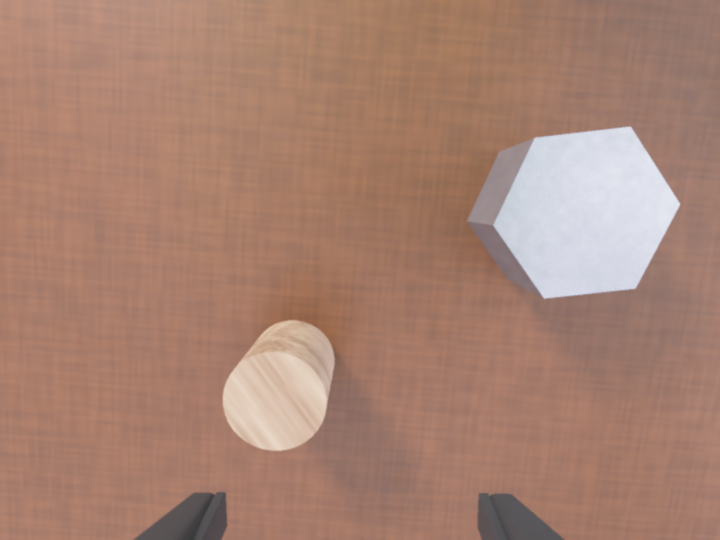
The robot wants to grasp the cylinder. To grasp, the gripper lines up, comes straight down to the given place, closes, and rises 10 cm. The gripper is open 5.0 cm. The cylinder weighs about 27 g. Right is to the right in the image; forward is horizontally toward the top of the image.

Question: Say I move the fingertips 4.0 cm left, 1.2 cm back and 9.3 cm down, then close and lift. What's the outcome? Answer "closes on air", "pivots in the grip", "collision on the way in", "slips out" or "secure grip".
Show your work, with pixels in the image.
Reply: Open fingertips: (196, 384) and (319, 384)
Their height above the table: 1.9 cm
Way in: a finger hits the cylinder at (317, 420).
Answer: collision on the way in

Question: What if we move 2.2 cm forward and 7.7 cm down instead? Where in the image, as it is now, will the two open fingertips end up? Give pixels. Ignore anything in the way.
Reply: (287, 313) and (426, 313)

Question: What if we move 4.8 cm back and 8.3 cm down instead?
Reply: (294, 482) and (421, 482)

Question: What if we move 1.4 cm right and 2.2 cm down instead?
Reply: (308, 450) and (510, 450)
